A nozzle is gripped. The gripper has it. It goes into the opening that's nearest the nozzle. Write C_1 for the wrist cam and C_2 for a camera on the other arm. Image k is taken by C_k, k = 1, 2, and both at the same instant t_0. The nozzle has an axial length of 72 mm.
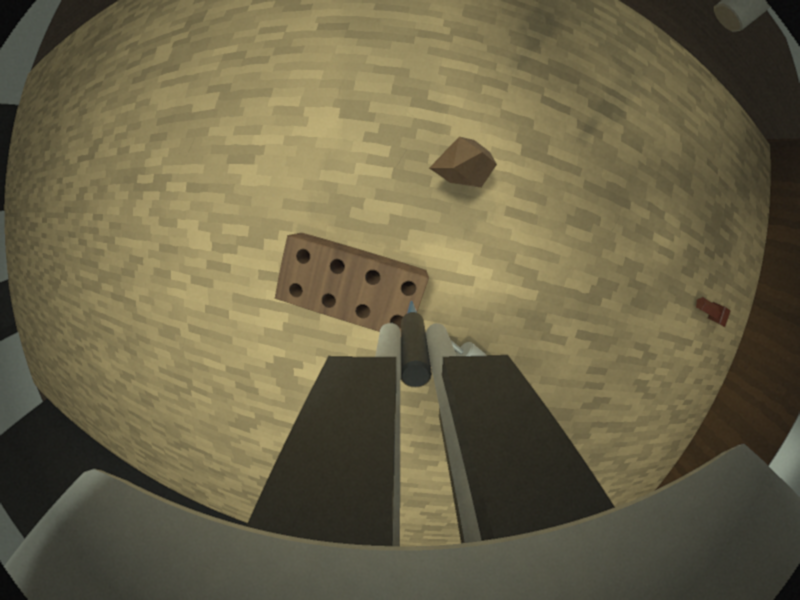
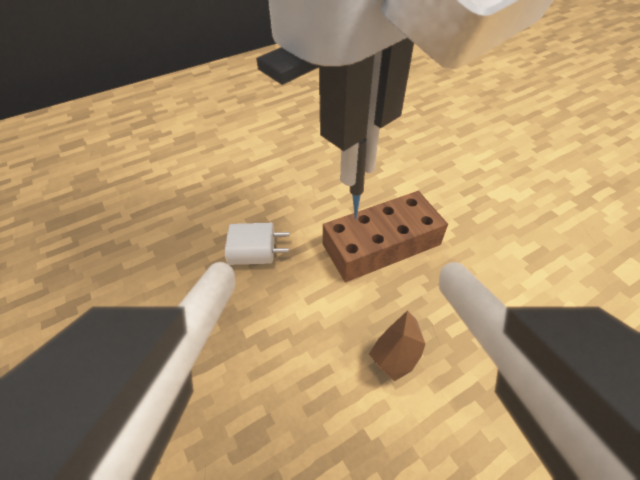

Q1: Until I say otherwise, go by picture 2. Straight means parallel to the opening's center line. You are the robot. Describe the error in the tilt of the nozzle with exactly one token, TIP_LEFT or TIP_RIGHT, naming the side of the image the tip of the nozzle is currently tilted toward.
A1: TIP_RIGHT
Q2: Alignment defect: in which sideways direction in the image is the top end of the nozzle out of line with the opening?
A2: Left
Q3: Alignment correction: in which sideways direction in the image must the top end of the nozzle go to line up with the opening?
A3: Right
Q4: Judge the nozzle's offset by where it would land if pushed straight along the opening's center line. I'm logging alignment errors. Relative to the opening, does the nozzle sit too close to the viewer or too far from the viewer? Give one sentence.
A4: It sits too close to the viewer.
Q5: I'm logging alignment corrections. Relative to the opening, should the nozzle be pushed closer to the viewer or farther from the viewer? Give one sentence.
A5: It should be pushed farther from the viewer.
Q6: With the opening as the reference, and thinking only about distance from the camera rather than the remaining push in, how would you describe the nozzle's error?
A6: Closer to the camera than the target
